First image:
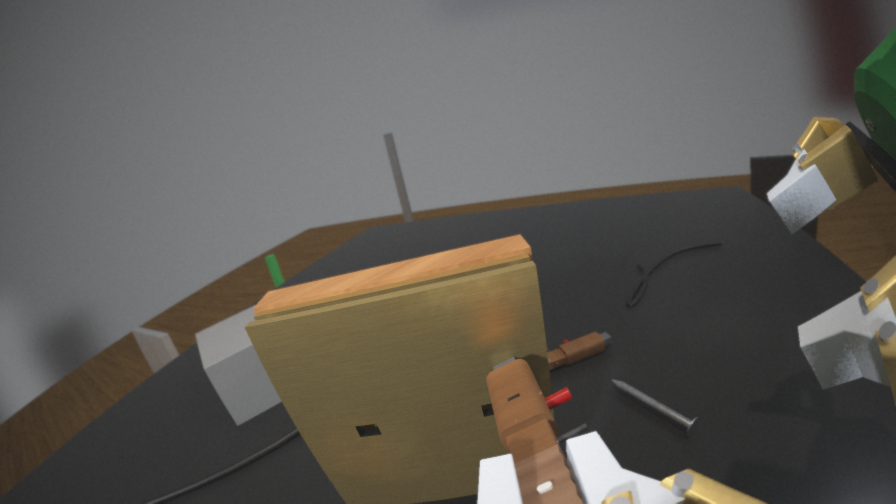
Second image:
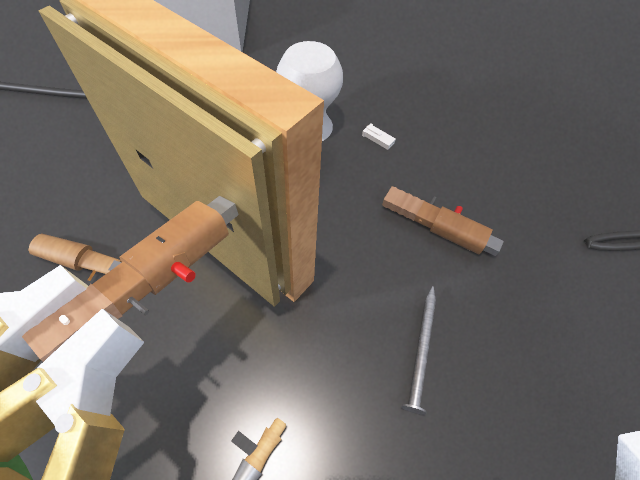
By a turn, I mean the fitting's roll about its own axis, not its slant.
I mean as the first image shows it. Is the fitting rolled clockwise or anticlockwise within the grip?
anticlockwise
